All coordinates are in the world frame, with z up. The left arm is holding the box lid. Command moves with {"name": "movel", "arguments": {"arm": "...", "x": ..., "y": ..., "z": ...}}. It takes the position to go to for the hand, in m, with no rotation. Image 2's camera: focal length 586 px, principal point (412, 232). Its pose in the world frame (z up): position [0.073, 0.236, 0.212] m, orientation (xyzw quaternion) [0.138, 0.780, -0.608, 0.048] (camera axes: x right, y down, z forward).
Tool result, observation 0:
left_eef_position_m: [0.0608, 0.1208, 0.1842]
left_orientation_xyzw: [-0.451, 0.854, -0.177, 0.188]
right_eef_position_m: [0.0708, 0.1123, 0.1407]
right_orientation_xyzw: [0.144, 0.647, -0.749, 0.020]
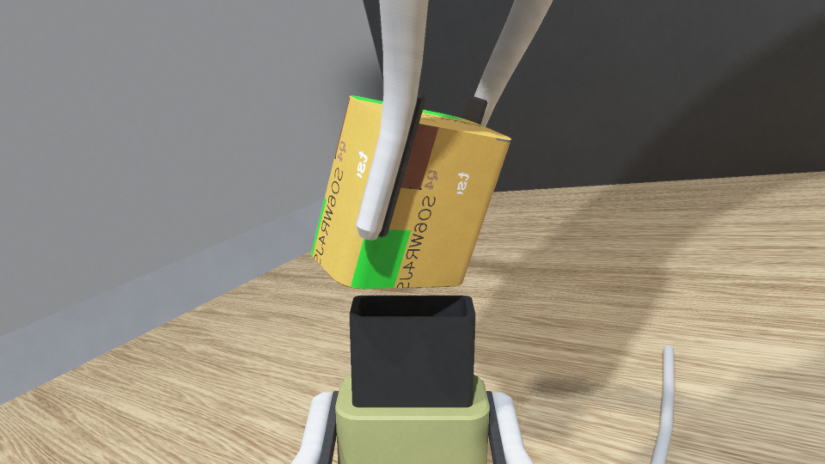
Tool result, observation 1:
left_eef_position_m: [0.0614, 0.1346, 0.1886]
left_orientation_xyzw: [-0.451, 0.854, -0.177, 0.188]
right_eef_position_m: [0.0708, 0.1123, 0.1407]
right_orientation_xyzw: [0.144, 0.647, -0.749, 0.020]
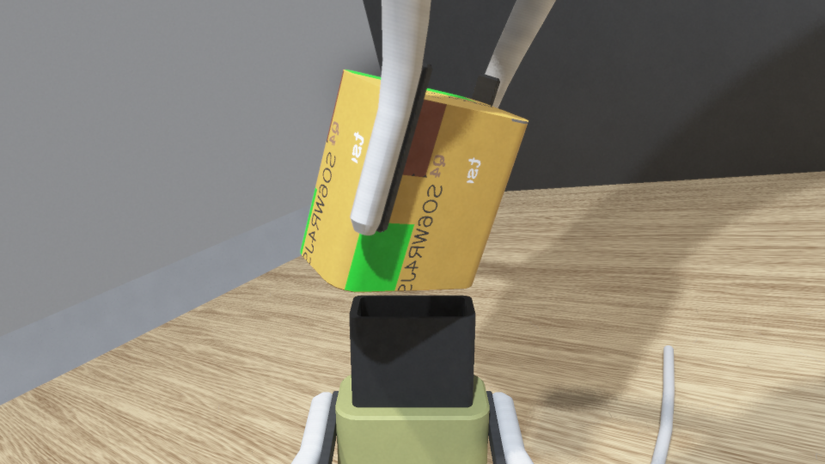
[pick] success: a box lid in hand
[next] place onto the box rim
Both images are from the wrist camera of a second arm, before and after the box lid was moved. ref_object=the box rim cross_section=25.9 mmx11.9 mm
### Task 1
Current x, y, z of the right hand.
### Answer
[0.0708, 0.1123, 0.1407]
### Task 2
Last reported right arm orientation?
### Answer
[0.144, 0.647, -0.749, 0.020]
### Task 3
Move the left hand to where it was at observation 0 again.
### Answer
{"name": "movel", "arguments": {"arm": "left", "x": 0.0608, "y": 0.1208, "z": 0.1842}}
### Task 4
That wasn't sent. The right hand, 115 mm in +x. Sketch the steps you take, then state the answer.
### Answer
Now at [0.0708, 0.1123, 0.1407]
Move by [0.1150, 0.0000, 0.0000]
x: 0.0708 + 0.1150 = 0.1858
y: 0.1123 + 0.0000 = 0.1123
z: 0.1407 + 0.0000 = 0.1407
Answer: {"name": "movel", "arguments": {"arm": "right", "x": 0.1858, "y": 0.1123, "z": 0.1407}}
